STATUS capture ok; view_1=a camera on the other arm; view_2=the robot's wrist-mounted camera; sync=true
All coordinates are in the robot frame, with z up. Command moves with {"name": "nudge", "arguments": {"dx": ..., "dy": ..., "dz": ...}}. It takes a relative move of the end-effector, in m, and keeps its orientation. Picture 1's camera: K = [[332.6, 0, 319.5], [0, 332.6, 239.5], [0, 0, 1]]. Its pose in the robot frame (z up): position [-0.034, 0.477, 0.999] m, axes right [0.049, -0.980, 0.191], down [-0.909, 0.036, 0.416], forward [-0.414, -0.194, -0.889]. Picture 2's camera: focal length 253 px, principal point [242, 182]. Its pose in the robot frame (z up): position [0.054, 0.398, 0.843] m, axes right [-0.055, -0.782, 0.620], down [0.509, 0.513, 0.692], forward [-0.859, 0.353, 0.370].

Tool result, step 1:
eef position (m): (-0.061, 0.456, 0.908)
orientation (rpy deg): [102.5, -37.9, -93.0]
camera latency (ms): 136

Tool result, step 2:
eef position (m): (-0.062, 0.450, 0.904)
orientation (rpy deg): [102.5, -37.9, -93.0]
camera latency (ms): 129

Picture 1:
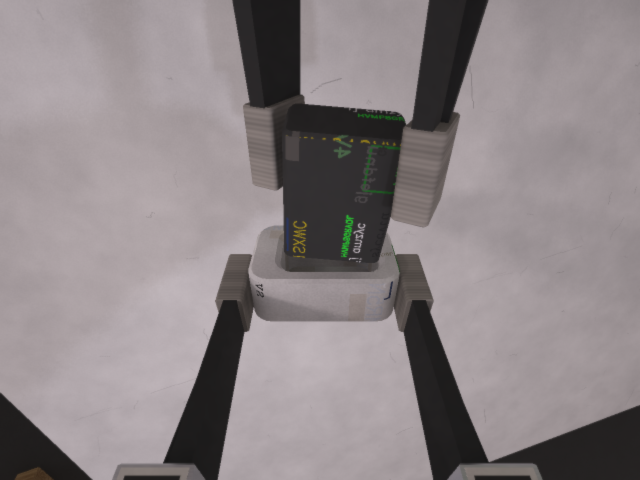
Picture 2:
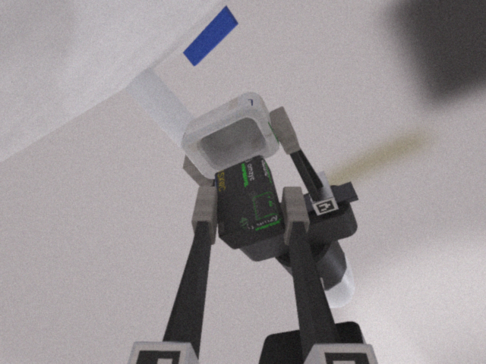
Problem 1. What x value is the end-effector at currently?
-0.062
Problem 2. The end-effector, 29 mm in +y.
{"name": "nudge", "arguments": {"dx": 0.000, "dy": 0.029, "dz": 0.000}}
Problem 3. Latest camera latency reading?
129 ms
